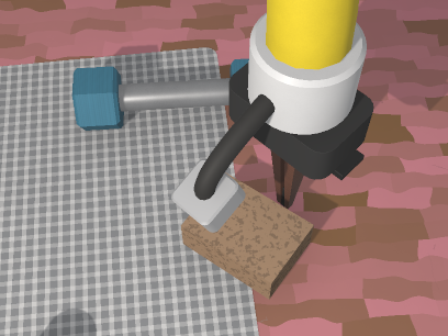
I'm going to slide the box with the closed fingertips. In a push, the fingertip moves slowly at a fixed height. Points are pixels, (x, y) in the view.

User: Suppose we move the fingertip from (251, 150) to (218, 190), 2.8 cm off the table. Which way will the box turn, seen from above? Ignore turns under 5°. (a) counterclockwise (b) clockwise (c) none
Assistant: a

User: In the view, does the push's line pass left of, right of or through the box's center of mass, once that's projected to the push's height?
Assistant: Left of it

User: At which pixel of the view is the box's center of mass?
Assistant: (246, 234)
